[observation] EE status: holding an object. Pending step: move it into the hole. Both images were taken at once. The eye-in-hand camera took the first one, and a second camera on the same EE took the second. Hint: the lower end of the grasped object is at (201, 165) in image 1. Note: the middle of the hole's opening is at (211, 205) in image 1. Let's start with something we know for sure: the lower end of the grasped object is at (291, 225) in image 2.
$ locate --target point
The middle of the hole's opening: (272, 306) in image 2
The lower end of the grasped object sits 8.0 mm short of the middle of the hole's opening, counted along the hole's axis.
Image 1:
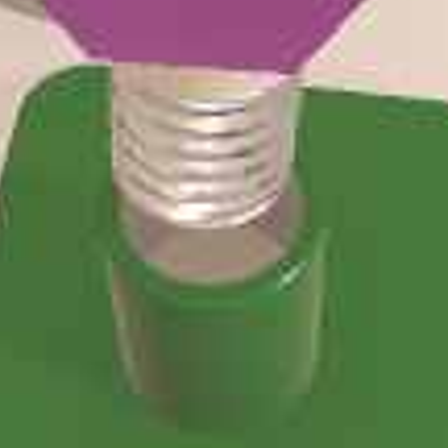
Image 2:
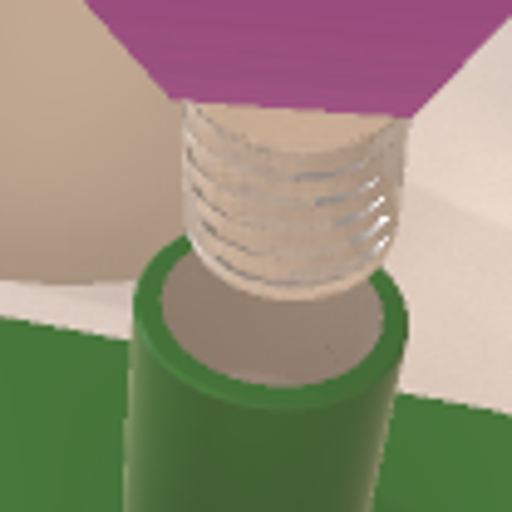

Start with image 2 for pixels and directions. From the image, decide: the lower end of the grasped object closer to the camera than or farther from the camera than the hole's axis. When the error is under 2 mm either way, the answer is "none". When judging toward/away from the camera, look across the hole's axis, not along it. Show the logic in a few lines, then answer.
Image 2: lower end at (291, 225), hole at (272, 306)
Image 1: lower end at (201, 165), hole at (211, 205)
Let g be the gap along the axis, d the offset away from image 2's camera, and s the offset to the right in image 2
s ≈ 0.6 mm
In image 2 it looks 6.5 mm out along the axis: 0.73 g + 0.68 d = 6.5
In image 1 it looks 3.7 mm out along the axis: 0.56 g - 0.82 d + 0.12 s = 3.7
Solving: g = 8.0 mm, d = 1.0 mm
Answer: none
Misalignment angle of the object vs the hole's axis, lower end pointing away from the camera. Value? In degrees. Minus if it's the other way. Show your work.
Lower end at (291, 225)
10 mm back along its center line: (295, 132)
If it were straight, that would be at (305, 122)
The difference has a component of 10.6 px closer to the camera
At about 8.18 px/mm, that's 10.6 / 8.18 = 1.3 mm
Its tail end leans asin(1.3 / 10) = 7° that way, so its lower end points farther from the camera
Answer: +7
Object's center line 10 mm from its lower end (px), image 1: (205, 87)
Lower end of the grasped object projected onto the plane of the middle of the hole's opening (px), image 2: (280, 299)
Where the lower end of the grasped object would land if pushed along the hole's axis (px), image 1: (205, 212)
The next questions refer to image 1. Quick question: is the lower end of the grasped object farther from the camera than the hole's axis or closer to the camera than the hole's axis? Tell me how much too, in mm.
0.9 mm closer
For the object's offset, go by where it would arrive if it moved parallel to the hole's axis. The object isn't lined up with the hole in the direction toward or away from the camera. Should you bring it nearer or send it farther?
Farther
